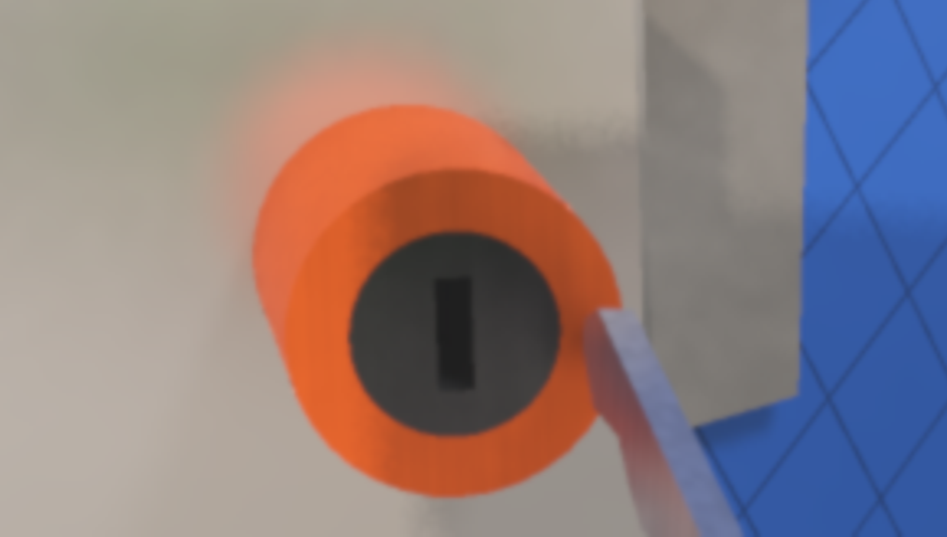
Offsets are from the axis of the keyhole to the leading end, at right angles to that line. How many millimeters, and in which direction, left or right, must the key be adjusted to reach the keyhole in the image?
8.5 mm, left

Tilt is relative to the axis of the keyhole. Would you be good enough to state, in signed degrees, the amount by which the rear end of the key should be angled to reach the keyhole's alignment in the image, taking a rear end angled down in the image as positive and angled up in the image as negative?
-8°

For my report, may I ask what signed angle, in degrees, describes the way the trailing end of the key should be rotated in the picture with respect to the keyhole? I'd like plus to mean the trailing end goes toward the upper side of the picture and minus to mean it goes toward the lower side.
+8°

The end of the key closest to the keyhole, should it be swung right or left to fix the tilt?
It should be swung left.

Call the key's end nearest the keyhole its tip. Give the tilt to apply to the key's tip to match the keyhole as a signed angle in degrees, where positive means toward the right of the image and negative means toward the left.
-5°

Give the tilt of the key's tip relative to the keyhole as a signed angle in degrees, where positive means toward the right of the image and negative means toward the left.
+5°
